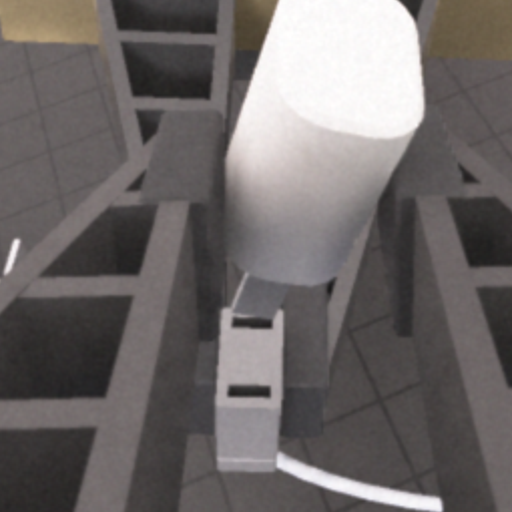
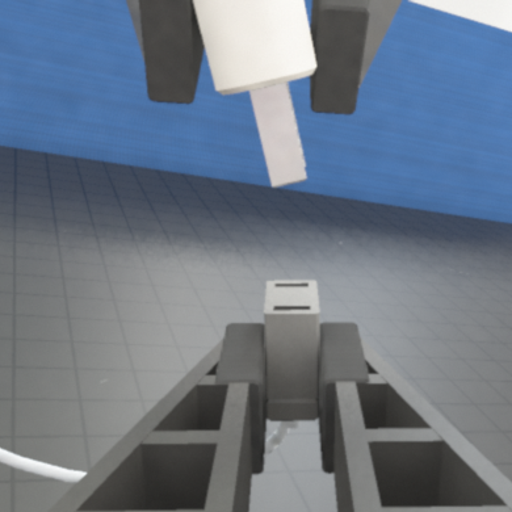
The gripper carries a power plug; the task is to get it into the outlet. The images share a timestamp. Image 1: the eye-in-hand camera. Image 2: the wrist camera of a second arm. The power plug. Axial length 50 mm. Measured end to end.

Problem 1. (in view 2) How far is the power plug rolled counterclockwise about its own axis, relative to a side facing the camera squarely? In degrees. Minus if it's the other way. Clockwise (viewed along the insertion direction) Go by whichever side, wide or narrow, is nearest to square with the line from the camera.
-3

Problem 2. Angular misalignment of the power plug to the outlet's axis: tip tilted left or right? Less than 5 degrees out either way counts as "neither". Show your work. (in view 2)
Tip at x=290, y=177
20 mm back along its center line: x=265, y=66
If it were straight, that would be at x=289, y=63
The difference has a component of 24.2 px left
At about 5.66 px/mm, that's 24.2 / 5.66 = 4.3 mm
Its tail end leans asin(4.3 / 20) = 12° that way, so its tip points right
=> right

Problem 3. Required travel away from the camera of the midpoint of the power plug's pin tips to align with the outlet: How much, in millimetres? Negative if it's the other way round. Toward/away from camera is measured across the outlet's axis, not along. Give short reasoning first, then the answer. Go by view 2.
View 2: tip at x=290, y=177, outlet at x=291, y=296
View 1: tip at x=254, y=276, outlet at x=250, y=356
Let g be the gap along the axis, d the offset away from view 2's camera, and s the offset to the right in view 2
s ≈ -0.2 mm
In view 2 it looks 22.4 mm out along the axis: 0.93 g + 0.36 d = 22.4
In view 1 it looks 11.6 mm out along the axis: 0.5 g - 0.86 d + 0.01 s = 11.6
Solving: g = 23.9 mm, d = 0.4 mm
=> -0.4

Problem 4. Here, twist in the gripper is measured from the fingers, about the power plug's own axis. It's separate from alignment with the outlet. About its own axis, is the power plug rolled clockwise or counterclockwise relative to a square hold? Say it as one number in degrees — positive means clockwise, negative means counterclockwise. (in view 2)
2
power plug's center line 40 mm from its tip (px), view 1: x=329, y=100
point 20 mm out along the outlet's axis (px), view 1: x=252, y=288
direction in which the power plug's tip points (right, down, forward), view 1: [-0.27, 0.67, 0.69]
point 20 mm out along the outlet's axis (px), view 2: x=291, y=197
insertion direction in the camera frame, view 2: [0.00, 0.92, 0.38]
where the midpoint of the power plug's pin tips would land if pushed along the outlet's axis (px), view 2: x=290, y=295
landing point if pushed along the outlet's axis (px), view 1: x=251, y=358

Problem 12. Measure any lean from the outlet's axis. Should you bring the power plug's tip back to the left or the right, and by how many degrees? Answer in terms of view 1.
The right, 12°
